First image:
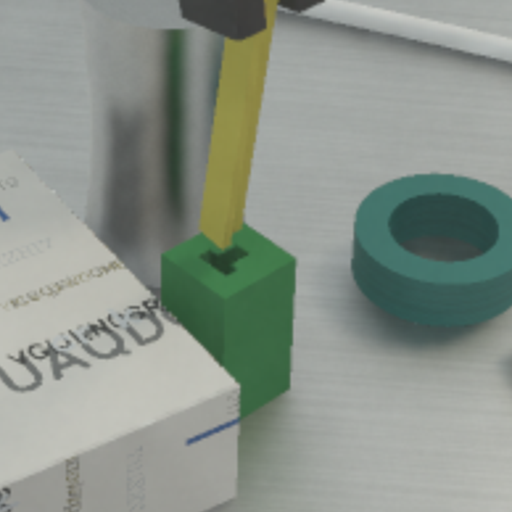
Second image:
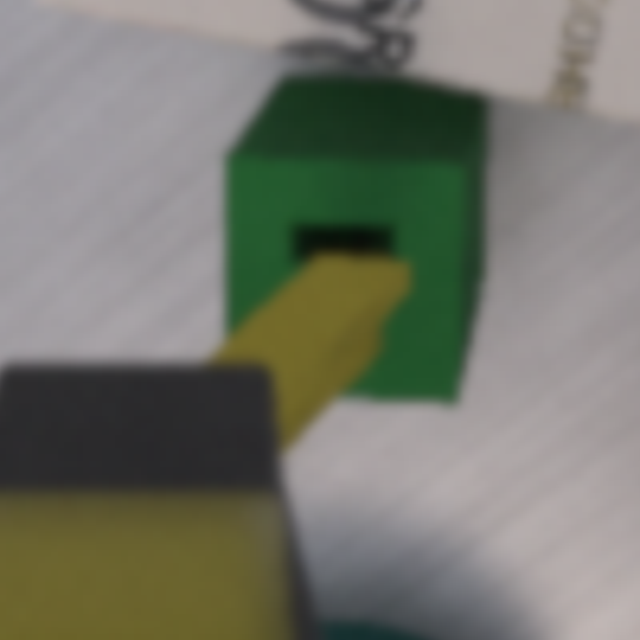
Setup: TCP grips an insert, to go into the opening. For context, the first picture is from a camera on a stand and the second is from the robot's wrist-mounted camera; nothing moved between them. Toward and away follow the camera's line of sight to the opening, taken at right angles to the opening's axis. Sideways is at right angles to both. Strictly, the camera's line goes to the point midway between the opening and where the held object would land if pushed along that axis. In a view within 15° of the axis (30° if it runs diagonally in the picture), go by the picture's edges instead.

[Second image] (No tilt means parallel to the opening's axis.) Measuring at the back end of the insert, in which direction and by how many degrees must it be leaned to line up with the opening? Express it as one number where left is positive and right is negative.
-8.0°

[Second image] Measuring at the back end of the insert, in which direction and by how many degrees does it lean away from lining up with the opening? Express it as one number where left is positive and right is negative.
+8.0°

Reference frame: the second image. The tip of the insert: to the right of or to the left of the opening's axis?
Right
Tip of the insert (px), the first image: [223, 231]
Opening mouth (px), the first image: [227, 257]
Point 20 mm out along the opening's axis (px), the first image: [229, 180]
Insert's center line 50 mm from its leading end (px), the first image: [251, 46]
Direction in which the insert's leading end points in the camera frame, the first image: [-0.19, 0.70, 0.69]
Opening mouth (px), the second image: [341, 274]
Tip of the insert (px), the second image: [364, 303]
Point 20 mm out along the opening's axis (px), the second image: [311, 343]
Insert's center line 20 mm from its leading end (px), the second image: [297, 371]
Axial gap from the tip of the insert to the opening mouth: 4.8 mm
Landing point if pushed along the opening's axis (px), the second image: [370, 288]
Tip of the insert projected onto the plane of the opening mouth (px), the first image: [223, 250]
